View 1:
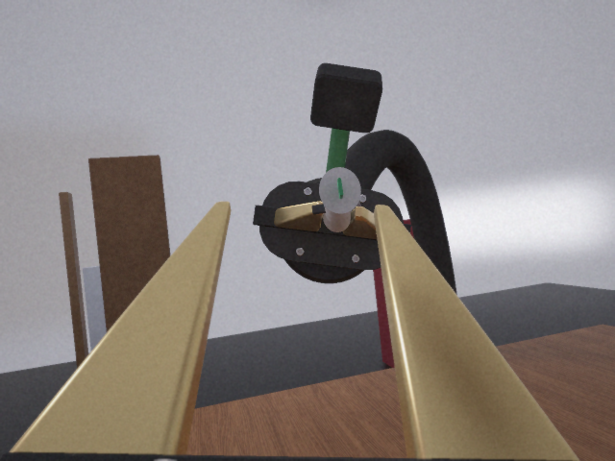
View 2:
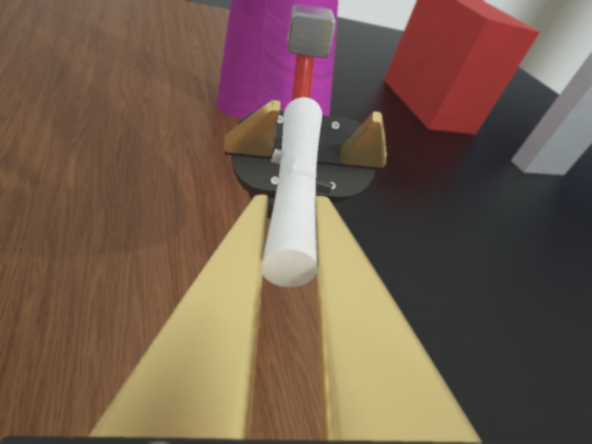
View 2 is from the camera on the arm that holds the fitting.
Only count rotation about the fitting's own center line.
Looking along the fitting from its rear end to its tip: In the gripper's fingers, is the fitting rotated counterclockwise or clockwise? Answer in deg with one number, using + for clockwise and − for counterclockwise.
15

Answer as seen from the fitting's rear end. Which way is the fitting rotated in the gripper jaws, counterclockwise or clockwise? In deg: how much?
clockwise, 15°

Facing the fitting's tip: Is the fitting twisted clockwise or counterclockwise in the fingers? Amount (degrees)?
counterclockwise, 15°

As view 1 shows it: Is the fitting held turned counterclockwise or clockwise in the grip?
counterclockwise
